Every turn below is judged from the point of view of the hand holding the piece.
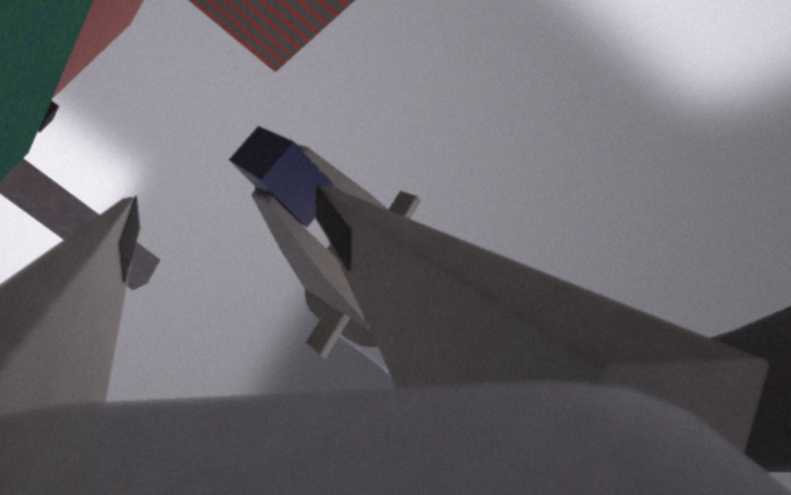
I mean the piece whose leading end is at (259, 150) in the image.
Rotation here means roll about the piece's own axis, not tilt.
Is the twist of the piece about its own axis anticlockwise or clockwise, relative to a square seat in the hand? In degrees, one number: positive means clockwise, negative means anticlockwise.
-7.5
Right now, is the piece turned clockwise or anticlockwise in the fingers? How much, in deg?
Anticlockwise, 7.5 degrees
